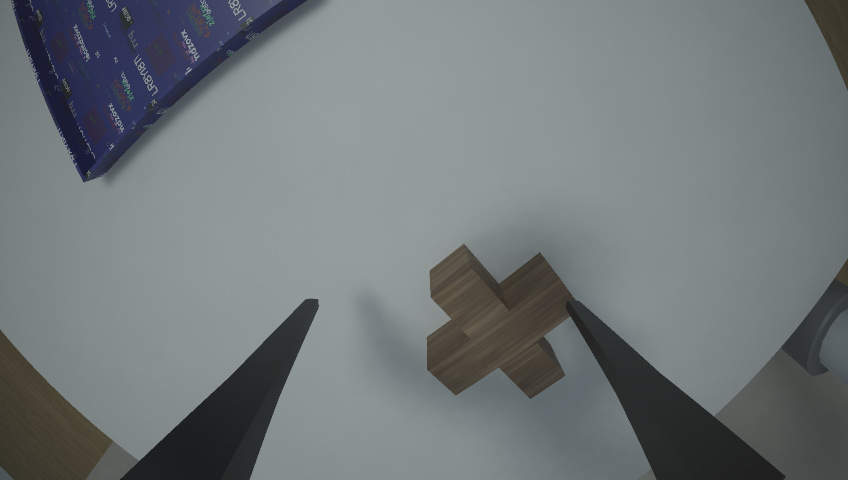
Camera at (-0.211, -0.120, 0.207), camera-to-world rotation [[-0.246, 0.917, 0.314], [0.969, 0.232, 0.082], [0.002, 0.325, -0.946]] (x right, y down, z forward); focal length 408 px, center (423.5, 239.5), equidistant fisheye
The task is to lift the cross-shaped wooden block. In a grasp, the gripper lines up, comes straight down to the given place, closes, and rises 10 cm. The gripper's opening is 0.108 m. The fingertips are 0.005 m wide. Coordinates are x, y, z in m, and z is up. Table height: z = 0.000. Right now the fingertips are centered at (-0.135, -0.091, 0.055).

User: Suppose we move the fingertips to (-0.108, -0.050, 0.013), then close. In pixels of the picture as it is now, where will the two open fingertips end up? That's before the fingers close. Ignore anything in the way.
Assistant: (403, 325) and (588, 322)

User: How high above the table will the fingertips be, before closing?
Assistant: 0.013 m

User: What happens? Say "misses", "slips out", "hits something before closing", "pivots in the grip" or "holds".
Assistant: holds

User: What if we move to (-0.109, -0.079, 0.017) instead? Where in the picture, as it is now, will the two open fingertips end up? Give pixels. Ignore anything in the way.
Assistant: (351, 315) and (548, 316)
